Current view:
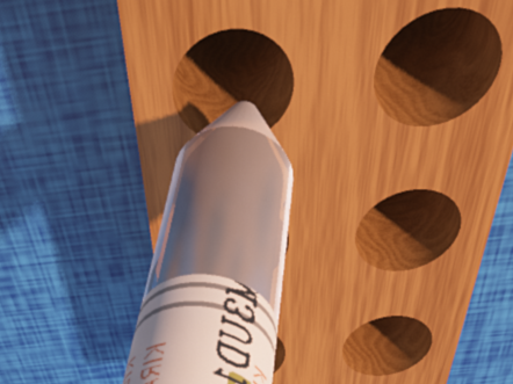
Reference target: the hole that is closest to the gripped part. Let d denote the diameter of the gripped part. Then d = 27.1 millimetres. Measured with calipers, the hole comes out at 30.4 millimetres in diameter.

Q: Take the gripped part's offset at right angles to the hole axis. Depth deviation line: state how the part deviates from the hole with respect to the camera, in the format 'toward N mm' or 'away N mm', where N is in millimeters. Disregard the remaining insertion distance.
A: away 2.7 mm
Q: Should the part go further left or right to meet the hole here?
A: left
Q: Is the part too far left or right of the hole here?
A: right
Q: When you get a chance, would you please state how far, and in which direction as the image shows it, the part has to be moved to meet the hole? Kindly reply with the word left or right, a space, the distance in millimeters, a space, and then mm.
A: left 2.1 mm
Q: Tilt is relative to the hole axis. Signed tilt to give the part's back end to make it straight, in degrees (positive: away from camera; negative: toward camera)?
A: -2°
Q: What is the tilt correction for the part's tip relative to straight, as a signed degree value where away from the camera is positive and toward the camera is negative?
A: +2°
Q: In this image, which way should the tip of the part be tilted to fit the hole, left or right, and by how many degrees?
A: Left, 10 degrees
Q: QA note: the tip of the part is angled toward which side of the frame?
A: Right
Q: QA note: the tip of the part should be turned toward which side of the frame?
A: Left
